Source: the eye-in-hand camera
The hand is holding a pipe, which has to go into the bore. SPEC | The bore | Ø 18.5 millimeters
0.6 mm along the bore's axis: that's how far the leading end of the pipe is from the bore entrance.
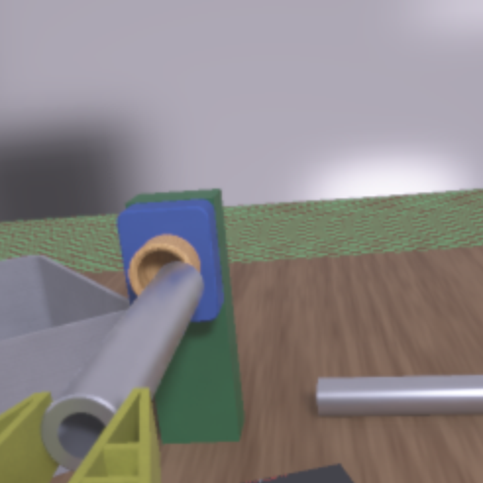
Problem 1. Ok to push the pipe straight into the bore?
Not yet. Swing the pipe's back end 2 deg down in the image, pivoting on its tip. Shift the pipe 6.5 mm left and 3.4 mm up in the image. Then guide it straight in.

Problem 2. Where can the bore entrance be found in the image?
(161,276)

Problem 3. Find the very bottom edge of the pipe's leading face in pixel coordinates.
(180,310)

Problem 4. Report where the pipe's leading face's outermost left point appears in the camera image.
(154,285)

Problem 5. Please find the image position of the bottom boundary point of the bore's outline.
(162,300)

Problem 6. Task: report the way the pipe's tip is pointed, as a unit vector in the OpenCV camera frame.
[0.03, -0.37, 0.93]

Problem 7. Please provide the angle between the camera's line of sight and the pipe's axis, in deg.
16 deg

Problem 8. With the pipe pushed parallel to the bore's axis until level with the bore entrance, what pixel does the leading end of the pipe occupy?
(179,285)

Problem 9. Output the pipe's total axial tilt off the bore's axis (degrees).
3 deg
